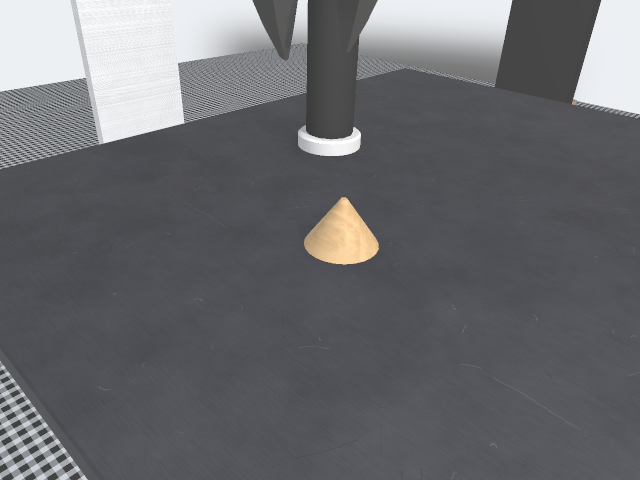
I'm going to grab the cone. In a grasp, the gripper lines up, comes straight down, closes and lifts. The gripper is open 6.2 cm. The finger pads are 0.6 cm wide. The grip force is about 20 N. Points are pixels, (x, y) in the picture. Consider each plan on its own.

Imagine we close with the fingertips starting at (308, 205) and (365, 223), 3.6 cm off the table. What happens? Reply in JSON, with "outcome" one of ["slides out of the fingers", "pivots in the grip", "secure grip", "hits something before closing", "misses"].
{"outcome": "slides out of the fingers"}

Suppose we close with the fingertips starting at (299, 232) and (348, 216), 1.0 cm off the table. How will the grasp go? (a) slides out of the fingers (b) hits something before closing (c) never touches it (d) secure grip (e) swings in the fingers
a
